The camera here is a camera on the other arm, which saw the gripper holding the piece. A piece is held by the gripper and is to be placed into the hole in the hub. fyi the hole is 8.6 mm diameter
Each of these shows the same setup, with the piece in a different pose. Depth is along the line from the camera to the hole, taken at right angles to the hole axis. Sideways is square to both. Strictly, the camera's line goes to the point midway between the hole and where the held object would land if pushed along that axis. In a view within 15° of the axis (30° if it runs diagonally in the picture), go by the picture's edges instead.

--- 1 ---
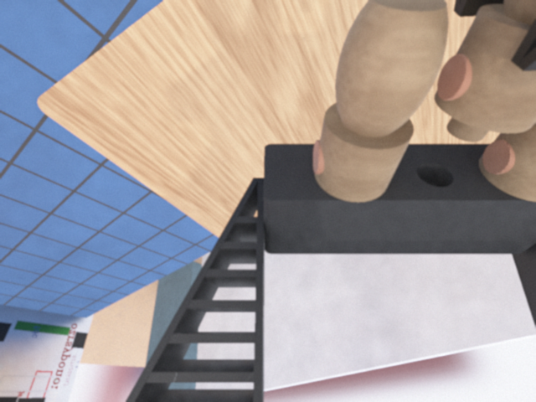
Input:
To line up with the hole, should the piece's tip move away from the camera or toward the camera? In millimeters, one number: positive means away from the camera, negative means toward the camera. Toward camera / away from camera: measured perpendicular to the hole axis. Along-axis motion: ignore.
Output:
-2
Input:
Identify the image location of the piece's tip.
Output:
[464, 132]
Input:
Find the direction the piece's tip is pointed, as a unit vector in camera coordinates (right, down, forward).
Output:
[-0.04, 0.66, 0.75]
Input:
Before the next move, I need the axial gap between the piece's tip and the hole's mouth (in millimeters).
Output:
12 mm

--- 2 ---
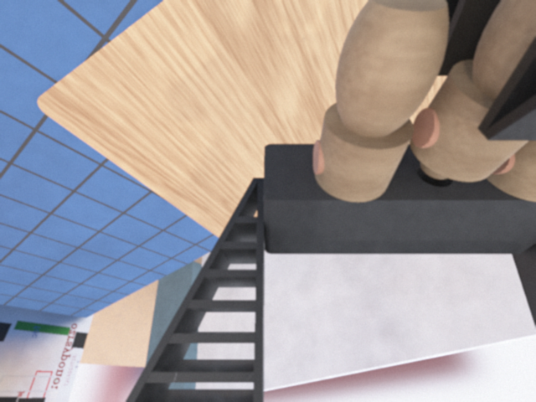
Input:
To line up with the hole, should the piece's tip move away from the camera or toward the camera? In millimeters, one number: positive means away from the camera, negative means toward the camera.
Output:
2
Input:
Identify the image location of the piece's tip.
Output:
[435, 167]
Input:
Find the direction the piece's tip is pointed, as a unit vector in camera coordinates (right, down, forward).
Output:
[-0.05, 0.56, 0.82]
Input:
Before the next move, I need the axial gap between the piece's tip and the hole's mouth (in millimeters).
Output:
3 mm

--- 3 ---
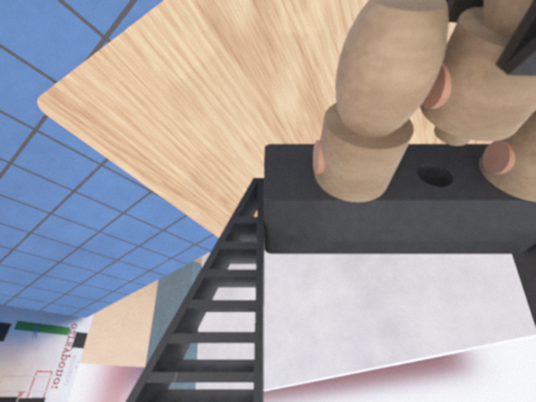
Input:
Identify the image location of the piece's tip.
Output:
[451, 134]
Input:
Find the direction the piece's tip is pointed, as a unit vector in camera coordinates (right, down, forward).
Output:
[0.03, 0.59, 0.80]
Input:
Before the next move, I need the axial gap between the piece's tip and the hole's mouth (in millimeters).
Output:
12 mm

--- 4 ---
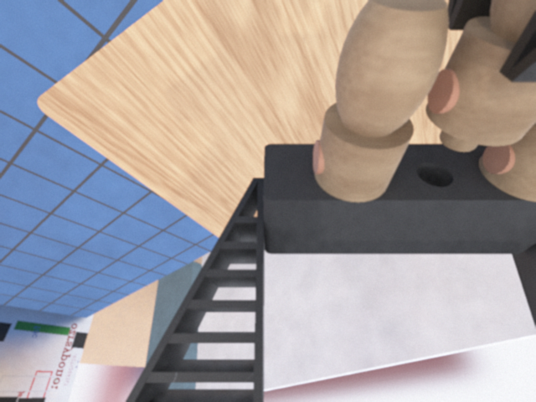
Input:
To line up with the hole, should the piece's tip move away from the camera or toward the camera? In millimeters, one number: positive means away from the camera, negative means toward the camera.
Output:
0
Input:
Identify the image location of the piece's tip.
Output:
[456, 141]
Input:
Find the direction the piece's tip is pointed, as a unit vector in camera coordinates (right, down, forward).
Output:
[0.00, 0.64, 0.77]
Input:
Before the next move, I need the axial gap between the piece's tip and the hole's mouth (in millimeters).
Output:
10 mm

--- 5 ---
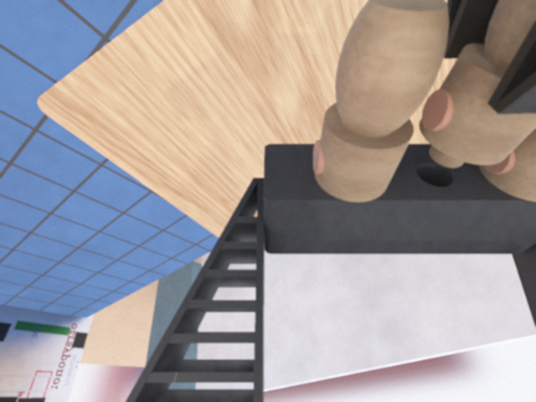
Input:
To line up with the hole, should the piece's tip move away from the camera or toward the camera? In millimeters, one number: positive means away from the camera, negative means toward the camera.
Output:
0
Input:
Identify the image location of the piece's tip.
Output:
[445, 157]
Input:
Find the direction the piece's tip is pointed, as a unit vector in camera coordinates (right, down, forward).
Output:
[-0.09, 0.63, 0.77]
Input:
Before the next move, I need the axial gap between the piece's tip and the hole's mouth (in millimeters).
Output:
6 mm
